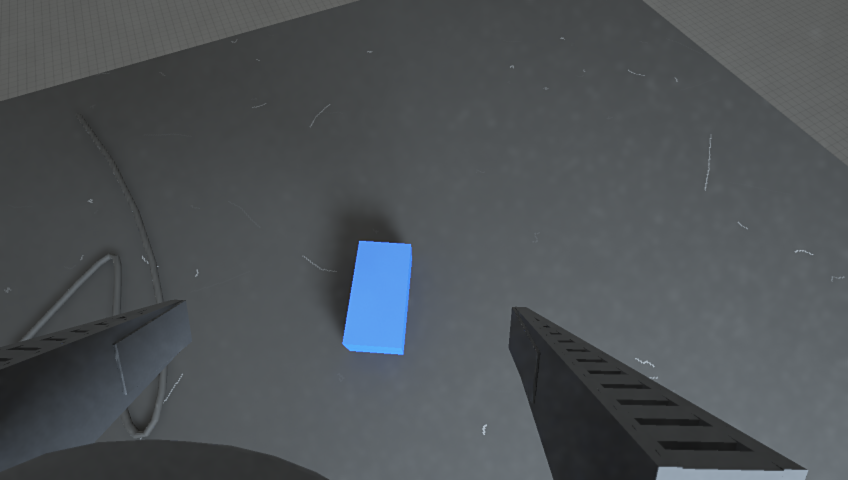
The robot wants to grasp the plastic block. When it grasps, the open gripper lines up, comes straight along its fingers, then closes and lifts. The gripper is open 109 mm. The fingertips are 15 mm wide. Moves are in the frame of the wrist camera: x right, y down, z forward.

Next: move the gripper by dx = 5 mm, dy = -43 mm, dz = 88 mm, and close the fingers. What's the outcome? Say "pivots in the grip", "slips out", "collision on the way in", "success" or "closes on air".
closes on air

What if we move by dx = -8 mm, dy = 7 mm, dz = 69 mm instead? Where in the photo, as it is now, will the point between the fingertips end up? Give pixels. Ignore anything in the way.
(361, 307)

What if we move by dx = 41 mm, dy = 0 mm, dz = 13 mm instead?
(465, 316)

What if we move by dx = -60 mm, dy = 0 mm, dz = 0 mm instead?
(172, 324)

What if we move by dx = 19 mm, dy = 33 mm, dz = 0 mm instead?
(405, 421)

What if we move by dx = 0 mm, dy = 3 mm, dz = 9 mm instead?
(355, 327)

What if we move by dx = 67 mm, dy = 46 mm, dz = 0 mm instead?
(547, 458)

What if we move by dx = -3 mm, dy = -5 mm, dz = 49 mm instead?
(365, 289)
